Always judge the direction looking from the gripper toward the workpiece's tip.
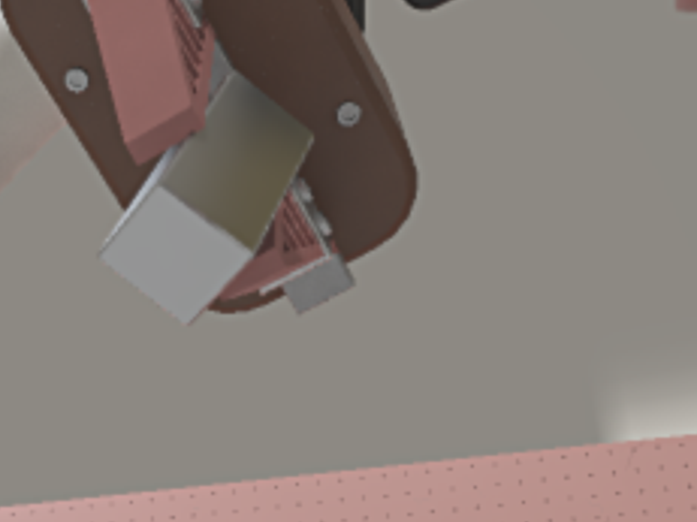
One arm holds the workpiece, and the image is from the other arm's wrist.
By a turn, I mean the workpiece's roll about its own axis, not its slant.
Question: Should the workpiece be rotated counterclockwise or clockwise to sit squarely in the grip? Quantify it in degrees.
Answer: counterclockwise, 23°
